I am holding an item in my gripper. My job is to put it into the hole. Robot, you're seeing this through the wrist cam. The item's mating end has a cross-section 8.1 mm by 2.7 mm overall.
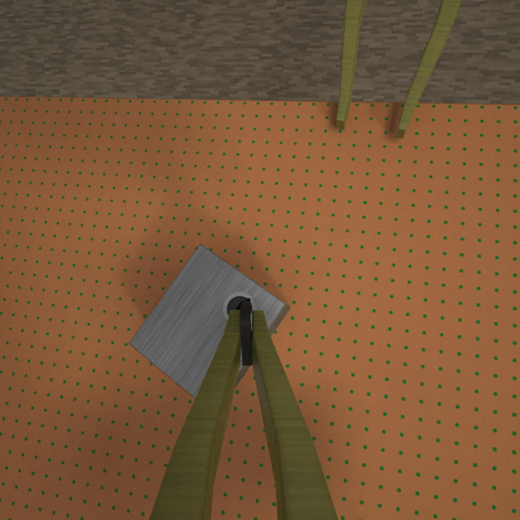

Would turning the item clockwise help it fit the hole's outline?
Yes.
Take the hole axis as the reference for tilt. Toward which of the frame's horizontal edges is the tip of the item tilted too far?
Toward the top edge
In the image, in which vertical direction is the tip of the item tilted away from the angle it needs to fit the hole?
Up
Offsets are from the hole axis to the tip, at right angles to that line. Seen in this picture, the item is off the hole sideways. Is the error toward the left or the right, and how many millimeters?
Toward the right, 5 mm
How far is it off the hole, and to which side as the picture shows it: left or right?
5 mm to the right
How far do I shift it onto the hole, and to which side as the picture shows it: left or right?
5 mm to the left
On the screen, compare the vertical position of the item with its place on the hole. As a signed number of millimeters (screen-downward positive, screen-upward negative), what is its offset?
-3 mm
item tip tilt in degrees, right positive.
-9.1
